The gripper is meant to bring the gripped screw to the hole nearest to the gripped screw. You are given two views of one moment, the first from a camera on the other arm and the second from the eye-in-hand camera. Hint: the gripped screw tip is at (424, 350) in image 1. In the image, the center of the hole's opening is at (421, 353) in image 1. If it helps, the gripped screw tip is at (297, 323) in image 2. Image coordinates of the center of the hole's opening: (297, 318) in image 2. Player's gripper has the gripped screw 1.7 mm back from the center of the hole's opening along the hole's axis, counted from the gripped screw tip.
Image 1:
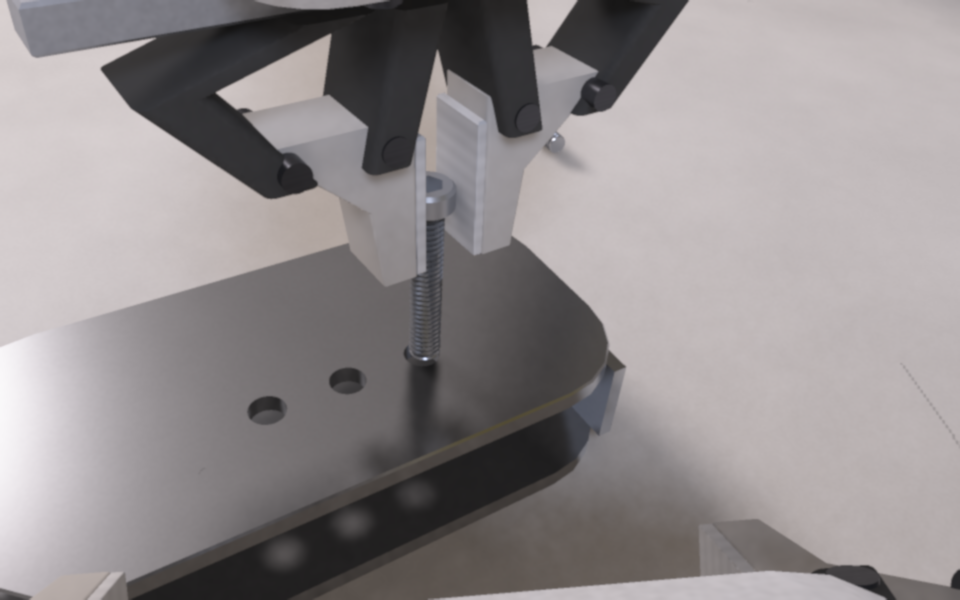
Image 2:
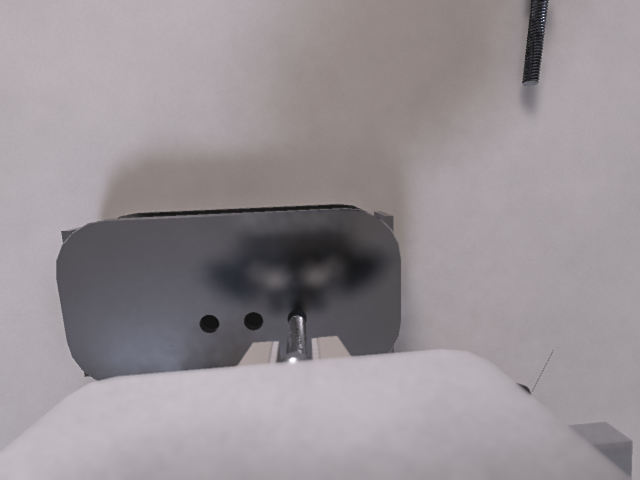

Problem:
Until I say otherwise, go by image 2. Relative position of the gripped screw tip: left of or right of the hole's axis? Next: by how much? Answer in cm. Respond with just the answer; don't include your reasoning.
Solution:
0.01 cm right

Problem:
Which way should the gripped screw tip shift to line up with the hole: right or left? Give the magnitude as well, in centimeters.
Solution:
0.01 cm left

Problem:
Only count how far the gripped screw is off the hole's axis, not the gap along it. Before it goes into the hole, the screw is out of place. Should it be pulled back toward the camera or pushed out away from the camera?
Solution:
Pulled back

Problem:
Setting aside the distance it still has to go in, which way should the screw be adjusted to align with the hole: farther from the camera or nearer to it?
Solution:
Nearer

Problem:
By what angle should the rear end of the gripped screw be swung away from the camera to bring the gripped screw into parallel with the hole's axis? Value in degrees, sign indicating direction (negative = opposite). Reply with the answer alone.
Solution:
1
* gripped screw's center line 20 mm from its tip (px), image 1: (426, 265)
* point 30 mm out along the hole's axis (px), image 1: (427, 224)
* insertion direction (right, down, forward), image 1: [-0.07, 0.76, 0.65]
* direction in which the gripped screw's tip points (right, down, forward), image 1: [-0.05, 0.77, 0.63]
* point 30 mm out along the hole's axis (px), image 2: (297, 360)
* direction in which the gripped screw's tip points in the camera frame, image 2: [-0.05, -0.14, 0.99]
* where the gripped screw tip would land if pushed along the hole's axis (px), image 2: (297, 321)
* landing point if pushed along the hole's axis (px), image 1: (424, 356)

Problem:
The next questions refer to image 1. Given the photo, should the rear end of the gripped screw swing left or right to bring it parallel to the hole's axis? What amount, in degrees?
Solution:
1° right

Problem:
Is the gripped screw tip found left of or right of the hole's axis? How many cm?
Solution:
0.05 cm right

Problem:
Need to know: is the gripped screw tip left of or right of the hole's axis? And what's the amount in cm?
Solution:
0.05 cm right
